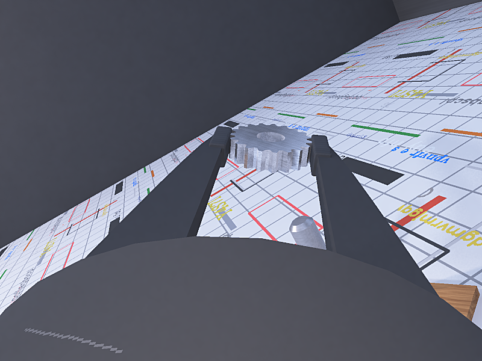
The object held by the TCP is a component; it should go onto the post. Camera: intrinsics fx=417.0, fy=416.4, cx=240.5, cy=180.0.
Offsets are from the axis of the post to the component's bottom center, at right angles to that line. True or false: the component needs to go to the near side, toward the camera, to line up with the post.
True
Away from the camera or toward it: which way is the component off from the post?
away
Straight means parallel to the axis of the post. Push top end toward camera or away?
away
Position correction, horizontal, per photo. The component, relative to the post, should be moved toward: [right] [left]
Left
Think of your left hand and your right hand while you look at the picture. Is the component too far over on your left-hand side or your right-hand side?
It's too far over on the right-hand side.
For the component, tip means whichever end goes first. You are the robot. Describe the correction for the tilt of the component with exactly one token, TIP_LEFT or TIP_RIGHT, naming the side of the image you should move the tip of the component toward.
TIP_RIGHT
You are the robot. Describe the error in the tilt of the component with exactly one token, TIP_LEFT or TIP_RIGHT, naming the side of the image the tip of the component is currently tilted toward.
TIP_LEFT
